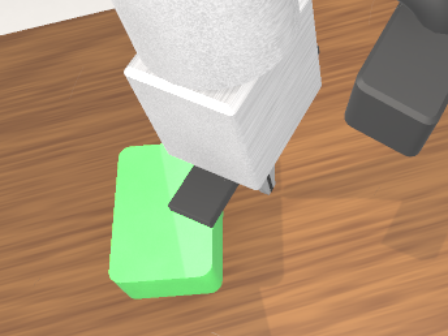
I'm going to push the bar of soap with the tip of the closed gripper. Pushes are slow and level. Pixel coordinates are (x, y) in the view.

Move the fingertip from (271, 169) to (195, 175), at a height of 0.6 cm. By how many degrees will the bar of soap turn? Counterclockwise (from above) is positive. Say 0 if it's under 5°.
19

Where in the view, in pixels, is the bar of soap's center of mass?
(170, 218)

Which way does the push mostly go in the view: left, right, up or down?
left
